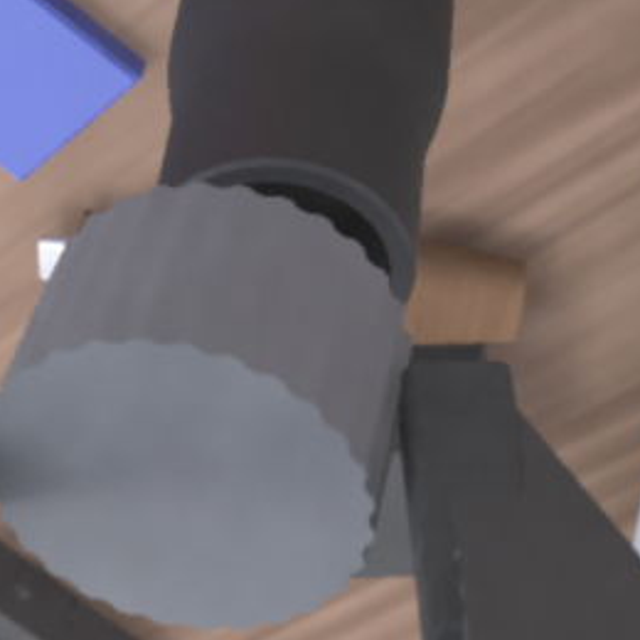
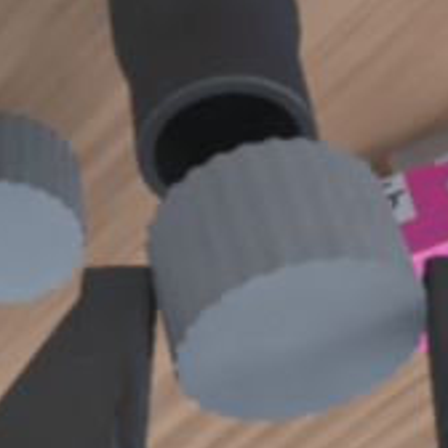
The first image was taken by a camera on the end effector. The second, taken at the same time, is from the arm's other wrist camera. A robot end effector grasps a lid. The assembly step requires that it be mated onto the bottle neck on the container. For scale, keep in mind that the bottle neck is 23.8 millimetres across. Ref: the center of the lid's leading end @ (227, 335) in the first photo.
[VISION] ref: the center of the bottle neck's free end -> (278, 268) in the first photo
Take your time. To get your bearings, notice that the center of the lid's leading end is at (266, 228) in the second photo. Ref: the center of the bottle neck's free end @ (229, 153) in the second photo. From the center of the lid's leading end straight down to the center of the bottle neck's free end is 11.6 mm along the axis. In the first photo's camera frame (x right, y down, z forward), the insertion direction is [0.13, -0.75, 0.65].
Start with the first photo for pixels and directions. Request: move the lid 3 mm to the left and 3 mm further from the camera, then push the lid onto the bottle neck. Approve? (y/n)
No. That move goes the wrong way. Tilt the lid's tail end 5.9 degrees to the right and 3.8 degrees further from the camera, pivoting on its leading end. Move the lid 3 mm to the right and 3 mm further from the camera. Then guide it straight on.
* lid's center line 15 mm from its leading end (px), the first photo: (185, 461)
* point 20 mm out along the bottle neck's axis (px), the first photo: (253, 438)
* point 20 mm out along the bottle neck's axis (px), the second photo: (249, 262)
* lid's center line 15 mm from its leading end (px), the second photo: (296, 321)
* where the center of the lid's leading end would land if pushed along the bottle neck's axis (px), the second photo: (253, 167)
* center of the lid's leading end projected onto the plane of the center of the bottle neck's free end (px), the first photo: (243, 240)
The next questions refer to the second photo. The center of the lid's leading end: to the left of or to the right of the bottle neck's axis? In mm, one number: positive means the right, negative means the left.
3
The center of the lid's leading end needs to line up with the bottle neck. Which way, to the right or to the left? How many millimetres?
left, 3 mm
